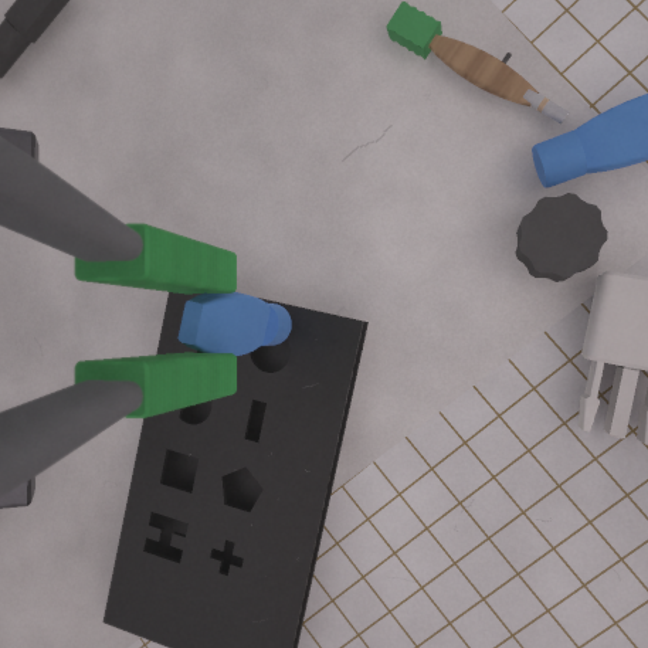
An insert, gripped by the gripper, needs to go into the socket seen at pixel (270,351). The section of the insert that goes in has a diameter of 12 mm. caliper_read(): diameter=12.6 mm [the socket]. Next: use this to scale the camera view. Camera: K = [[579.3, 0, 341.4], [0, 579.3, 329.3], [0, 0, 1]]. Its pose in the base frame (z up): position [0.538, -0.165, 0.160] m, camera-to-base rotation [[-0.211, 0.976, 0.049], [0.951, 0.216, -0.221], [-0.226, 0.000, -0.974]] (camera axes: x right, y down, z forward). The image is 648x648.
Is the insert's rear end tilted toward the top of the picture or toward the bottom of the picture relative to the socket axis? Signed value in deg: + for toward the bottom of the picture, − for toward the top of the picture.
0
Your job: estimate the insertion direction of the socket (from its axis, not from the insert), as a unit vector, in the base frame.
[0.00, 0.00, -1.00]
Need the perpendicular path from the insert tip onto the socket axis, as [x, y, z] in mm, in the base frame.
[7.9, 0.4, 0.0]
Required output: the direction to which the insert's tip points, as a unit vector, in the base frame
[-0.01, 0.04, -1.00]
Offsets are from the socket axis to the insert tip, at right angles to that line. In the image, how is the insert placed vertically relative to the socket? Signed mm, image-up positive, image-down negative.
+8 mm
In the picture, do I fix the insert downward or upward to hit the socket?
Fix it downward in the picture.
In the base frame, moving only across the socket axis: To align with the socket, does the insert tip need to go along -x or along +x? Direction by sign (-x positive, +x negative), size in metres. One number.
-0.008
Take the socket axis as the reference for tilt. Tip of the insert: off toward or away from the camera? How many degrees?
Toward, 2°
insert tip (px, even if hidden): (272, 324)
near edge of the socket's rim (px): (290, 350)
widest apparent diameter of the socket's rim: 43 px
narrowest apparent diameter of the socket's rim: 40 px
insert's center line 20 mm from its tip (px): (242, 323)
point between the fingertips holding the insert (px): (208, 323)
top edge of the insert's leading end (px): (271, 304)
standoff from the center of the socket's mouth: 0.001 m
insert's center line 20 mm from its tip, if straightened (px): (245, 323)
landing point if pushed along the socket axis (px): (274, 324)
